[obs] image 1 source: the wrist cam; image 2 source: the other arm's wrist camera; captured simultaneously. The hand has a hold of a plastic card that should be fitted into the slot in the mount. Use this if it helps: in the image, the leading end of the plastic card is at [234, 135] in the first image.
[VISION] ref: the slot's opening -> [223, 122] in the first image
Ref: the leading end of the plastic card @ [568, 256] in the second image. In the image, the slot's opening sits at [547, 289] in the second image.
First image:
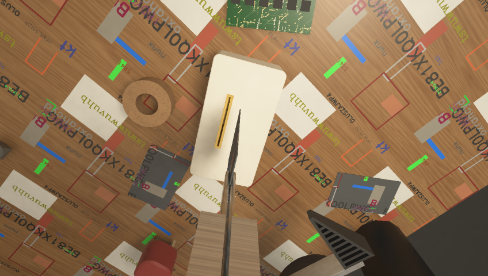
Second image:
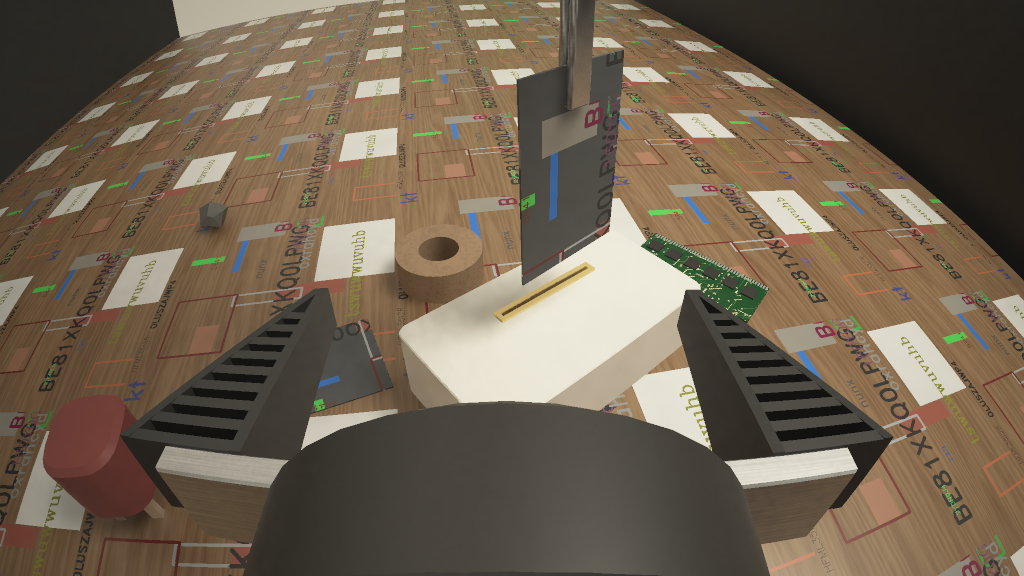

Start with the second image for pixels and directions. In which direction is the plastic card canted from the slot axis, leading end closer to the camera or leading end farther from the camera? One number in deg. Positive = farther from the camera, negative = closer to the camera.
+1

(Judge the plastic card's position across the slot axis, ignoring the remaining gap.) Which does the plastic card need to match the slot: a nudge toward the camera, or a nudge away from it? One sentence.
It needs a nudge away from the camera.

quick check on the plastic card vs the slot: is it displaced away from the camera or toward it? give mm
toward the camera, 8.7 mm

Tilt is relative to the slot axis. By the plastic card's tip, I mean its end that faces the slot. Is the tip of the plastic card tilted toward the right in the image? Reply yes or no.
yes

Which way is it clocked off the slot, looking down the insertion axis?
Counterclockwise

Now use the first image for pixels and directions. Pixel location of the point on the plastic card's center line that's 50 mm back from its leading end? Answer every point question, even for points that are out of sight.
[231, 162]

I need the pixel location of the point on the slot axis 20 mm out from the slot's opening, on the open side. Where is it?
[222, 129]

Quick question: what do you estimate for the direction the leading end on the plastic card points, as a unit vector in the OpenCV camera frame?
[0.01, -0.43, 0.91]

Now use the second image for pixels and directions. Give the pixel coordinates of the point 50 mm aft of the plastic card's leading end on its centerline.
[572, 152]

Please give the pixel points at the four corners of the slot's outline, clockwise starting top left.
[502, 312], [584, 266], [587, 268], [504, 314]

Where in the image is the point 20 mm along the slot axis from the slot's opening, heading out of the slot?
[549, 255]

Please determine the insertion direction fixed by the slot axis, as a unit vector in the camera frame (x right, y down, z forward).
[0.00, 0.75, 0.67]

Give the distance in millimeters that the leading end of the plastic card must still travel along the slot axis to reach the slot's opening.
26.8 mm

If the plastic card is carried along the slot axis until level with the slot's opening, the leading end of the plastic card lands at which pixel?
[564, 302]

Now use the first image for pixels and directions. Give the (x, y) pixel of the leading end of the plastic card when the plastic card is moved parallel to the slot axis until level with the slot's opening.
[235, 125]
